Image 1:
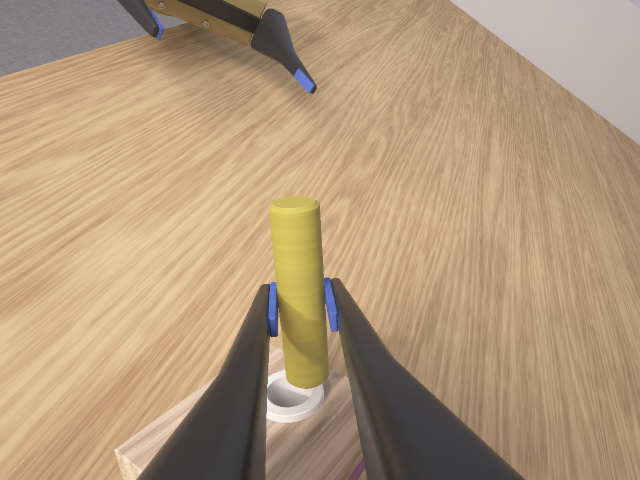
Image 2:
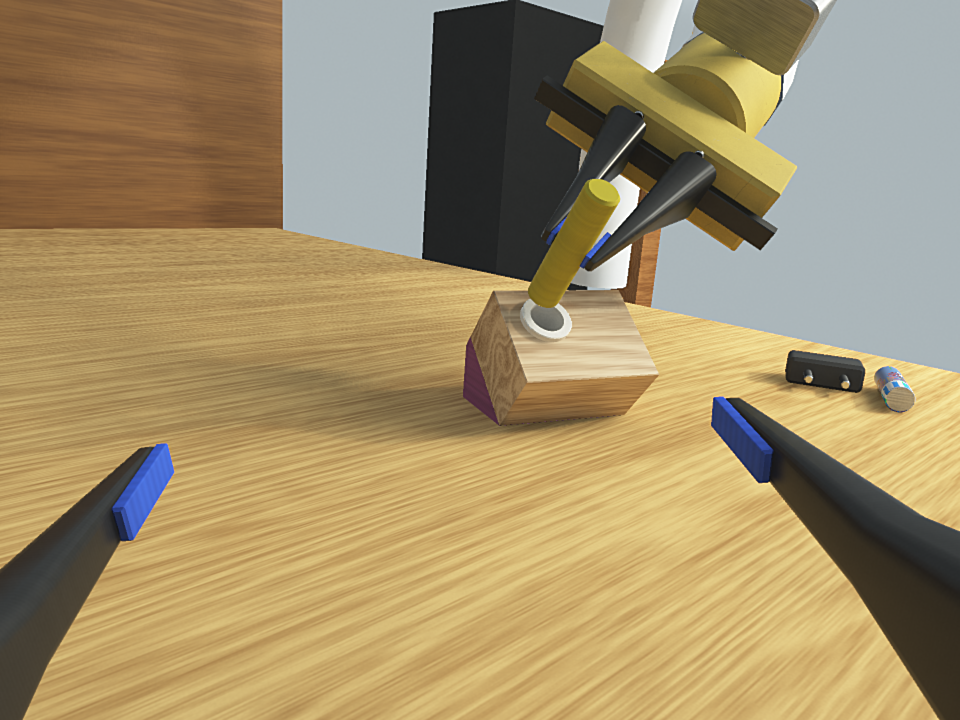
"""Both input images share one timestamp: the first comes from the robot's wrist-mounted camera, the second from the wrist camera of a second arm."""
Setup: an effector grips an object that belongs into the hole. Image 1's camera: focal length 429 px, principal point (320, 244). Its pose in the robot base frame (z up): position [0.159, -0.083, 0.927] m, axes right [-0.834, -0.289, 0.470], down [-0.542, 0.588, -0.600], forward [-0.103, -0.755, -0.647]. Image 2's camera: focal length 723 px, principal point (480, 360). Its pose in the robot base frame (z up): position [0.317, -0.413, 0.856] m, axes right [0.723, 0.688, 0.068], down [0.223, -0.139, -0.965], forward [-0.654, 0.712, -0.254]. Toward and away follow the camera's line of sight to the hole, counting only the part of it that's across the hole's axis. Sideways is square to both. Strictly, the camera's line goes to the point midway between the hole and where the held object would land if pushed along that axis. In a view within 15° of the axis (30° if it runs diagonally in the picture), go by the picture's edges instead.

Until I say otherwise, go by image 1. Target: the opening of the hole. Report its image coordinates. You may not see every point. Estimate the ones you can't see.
(289, 390)
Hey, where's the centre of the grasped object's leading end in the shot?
(307, 376)
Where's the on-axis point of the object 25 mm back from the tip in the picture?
(302, 312)
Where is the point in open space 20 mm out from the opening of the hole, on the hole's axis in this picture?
(284, 342)
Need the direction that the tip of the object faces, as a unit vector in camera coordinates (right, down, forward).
[0.05, 0.92, 0.38]
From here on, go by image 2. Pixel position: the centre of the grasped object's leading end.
(542, 296)
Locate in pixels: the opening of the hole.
(547, 316)
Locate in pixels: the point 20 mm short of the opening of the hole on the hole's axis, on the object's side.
(565, 287)
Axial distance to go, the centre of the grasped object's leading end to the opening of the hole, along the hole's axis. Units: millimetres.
6.6 mm
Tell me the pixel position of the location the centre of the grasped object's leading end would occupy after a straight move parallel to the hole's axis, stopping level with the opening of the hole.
(536, 306)
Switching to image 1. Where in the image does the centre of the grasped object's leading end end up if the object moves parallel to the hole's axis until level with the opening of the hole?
(309, 391)
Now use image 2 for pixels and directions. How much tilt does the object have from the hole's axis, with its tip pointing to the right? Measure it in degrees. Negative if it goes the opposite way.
0
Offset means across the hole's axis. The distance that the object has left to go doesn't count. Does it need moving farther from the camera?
No.
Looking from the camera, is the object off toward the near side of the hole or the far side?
Far side
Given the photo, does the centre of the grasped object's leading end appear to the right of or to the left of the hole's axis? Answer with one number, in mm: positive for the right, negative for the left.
-6.3
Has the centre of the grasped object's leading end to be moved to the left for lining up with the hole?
no
